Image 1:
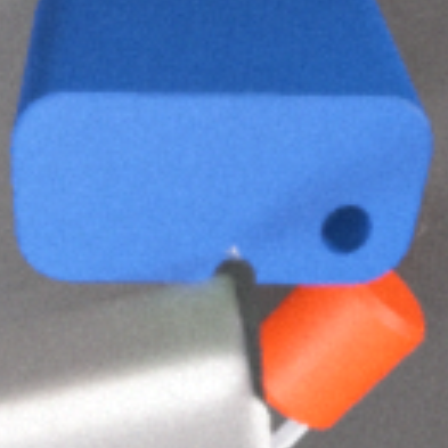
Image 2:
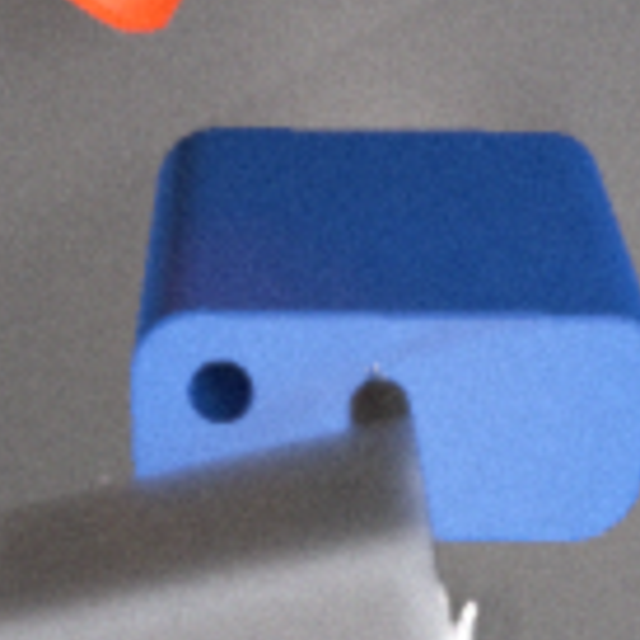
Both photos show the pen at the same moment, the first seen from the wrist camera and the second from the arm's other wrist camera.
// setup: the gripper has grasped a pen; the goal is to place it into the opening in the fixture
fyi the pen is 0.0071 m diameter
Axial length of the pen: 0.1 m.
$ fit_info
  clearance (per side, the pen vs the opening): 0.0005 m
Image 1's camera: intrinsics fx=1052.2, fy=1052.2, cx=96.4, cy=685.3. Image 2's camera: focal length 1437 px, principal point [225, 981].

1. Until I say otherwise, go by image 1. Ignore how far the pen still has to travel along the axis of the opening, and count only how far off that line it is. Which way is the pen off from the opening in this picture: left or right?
left
